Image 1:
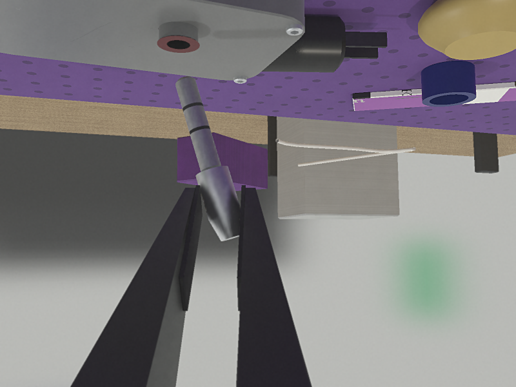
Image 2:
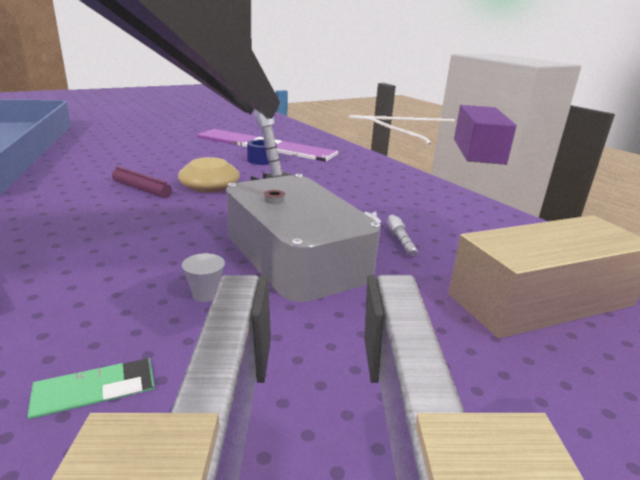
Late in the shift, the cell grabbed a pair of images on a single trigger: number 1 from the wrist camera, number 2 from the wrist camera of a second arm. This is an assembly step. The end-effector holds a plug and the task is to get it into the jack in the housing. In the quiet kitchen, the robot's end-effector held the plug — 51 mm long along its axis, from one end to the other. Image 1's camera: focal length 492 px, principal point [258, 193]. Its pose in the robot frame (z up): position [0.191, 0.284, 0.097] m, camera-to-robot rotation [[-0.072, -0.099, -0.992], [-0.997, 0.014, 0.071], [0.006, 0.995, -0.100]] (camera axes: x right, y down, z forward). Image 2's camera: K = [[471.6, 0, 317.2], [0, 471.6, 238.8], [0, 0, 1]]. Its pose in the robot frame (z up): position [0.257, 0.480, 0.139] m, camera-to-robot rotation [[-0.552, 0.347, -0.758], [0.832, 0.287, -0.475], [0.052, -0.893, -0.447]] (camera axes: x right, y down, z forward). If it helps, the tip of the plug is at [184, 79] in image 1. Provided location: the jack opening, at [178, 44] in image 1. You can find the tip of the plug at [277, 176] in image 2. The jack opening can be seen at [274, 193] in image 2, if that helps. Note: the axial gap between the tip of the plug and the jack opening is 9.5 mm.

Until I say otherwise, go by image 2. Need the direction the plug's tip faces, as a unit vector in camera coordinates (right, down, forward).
[0.19, 0.94, 0.30]
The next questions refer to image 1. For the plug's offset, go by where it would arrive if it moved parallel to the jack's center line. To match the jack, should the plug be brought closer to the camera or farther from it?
Closer
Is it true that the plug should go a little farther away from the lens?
No
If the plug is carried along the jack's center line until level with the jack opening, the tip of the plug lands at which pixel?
[184, 49]
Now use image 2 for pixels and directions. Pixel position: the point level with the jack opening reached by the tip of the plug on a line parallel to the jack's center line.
[277, 191]
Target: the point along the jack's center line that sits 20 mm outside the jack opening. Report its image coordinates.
[275, 160]
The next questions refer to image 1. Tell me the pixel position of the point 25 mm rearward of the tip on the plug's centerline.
[207, 155]
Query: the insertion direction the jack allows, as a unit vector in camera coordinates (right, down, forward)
[-0.01, -0.99, 0.10]
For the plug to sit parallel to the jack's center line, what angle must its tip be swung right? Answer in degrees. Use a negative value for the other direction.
+16
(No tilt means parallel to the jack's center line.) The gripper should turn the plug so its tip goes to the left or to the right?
So the tip goes to the right.
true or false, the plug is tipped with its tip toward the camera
false
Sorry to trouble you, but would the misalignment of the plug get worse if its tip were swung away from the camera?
Yes
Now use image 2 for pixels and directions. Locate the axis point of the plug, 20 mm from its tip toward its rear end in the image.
[269, 142]
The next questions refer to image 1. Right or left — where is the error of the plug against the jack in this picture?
Right
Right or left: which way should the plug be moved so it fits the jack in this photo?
left
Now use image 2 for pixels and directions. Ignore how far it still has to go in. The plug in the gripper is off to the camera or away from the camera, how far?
Away from the camera, 3.6 mm.
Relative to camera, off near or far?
Far
